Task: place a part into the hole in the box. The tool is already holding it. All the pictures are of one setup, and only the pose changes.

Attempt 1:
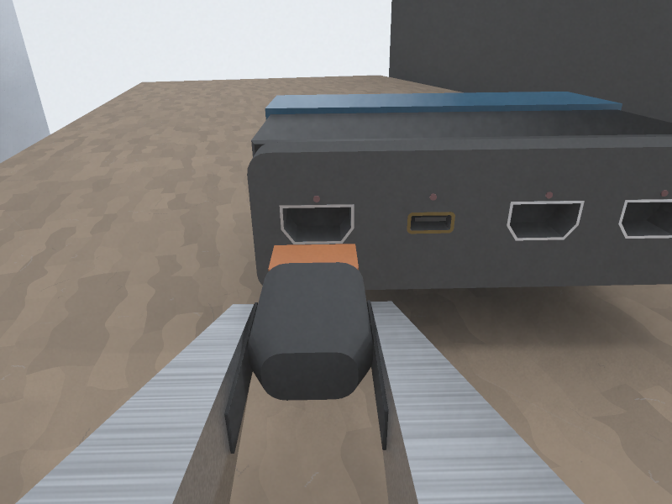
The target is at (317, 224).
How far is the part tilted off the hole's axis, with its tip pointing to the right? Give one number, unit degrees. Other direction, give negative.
0.0

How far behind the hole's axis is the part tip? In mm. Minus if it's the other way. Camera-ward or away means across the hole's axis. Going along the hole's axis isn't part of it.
0.0

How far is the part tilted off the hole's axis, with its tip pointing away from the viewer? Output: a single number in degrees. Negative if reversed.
0.0

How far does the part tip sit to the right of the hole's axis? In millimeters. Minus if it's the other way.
0.0
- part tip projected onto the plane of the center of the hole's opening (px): (317, 224)

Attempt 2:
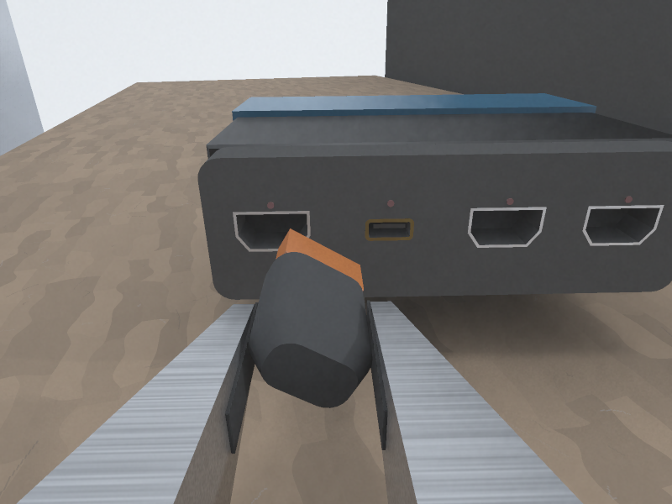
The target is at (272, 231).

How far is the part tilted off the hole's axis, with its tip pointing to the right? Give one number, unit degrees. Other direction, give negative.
0.0

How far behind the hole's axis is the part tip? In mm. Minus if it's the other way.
-3.0

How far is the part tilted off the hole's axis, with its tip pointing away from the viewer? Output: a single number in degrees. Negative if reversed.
0.0

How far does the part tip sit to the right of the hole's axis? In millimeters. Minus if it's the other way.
12.9
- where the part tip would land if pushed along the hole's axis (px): (317, 229)

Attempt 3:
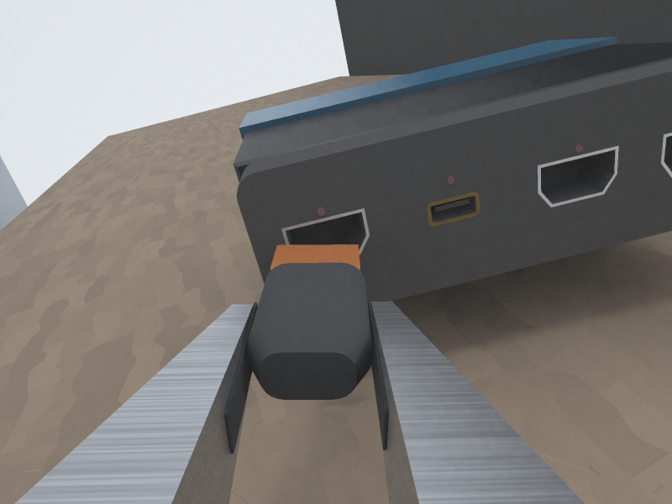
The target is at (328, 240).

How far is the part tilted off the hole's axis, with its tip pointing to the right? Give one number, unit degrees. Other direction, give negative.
7.1

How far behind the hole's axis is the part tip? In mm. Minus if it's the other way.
2.2

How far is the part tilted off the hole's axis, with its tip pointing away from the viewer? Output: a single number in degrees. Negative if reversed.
-0.2

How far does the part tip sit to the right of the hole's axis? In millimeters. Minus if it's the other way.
-3.9
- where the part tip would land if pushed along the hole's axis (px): (315, 250)

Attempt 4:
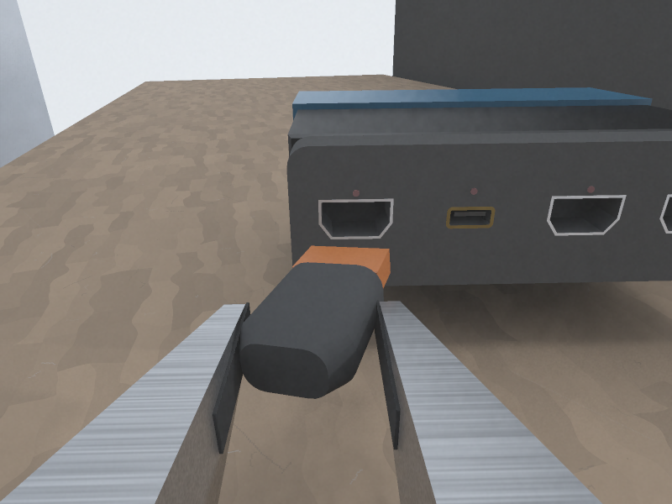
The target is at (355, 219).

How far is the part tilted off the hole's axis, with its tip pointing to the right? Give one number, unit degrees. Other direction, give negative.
18.4

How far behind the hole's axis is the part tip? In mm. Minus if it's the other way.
2.0

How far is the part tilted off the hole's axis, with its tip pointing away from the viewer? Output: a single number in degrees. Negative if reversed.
3.7

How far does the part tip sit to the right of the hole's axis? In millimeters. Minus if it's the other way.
-3.0
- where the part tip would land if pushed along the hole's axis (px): (346, 226)

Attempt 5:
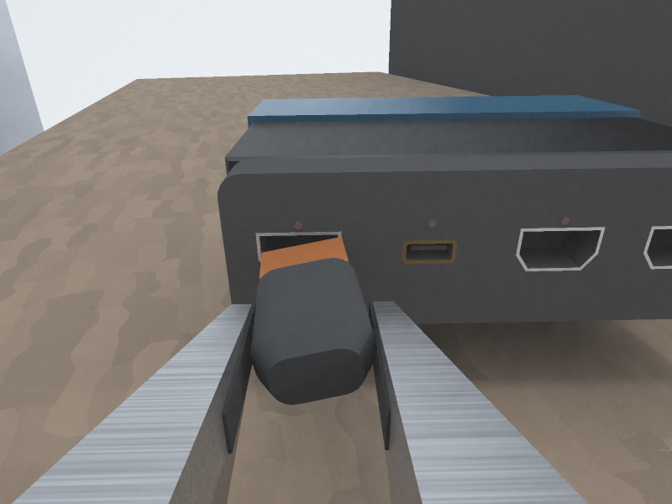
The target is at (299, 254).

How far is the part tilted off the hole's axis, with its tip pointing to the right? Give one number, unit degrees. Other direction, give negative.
-4.8

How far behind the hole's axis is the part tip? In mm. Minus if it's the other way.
-1.2

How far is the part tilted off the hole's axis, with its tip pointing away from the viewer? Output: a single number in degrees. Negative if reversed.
0.6

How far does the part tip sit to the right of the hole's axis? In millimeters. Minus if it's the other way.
1.8
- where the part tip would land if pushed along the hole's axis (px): (307, 250)

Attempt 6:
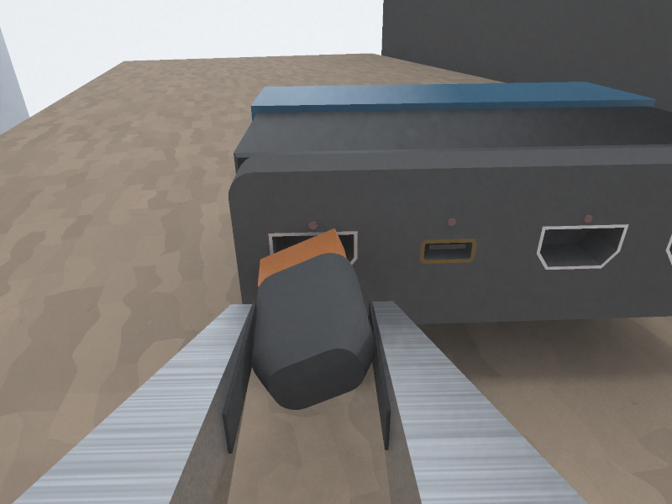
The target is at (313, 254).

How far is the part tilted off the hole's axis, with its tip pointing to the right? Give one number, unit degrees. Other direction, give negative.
-3.6

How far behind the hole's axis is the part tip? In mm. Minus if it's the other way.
0.2

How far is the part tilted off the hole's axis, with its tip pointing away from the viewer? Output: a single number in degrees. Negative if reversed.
0.5

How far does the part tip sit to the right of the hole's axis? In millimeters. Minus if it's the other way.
-2.0
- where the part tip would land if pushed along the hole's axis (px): (306, 255)

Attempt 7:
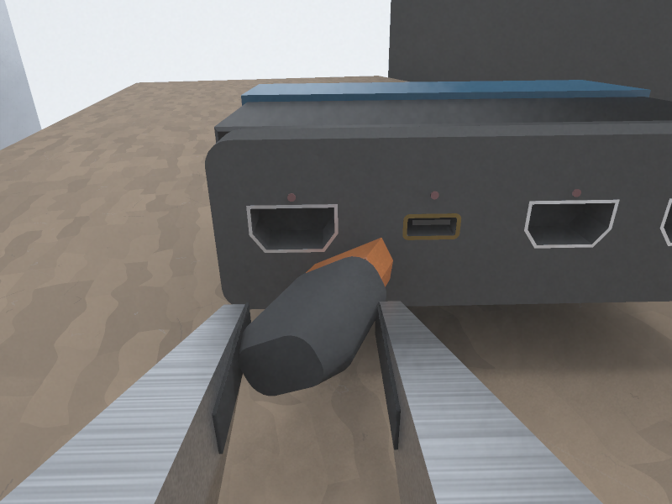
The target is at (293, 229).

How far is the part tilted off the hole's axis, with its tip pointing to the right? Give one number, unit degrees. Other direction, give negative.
21.7

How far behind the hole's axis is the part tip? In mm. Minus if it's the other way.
9.0

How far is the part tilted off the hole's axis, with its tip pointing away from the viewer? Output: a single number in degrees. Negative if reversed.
2.2

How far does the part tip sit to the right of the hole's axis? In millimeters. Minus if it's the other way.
16.0
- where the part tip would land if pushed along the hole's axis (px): (355, 261)

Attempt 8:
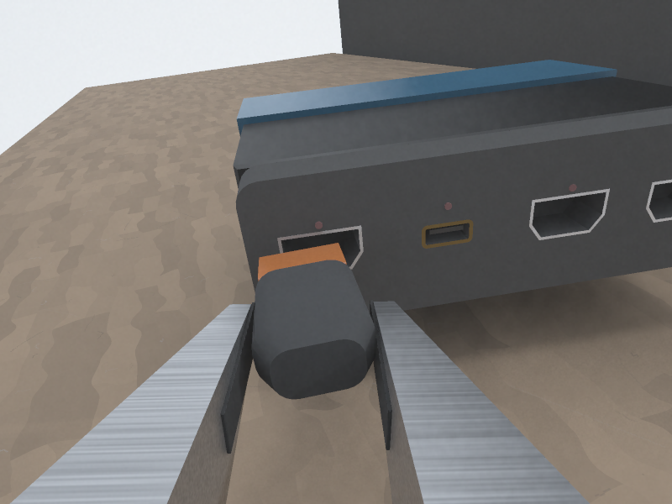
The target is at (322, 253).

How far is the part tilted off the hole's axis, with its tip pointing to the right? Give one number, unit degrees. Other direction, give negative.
-1.2

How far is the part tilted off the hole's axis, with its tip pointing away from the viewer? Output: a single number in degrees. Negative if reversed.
5.6

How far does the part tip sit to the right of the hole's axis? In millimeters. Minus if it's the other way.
-5.8
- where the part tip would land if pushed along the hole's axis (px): (300, 255)
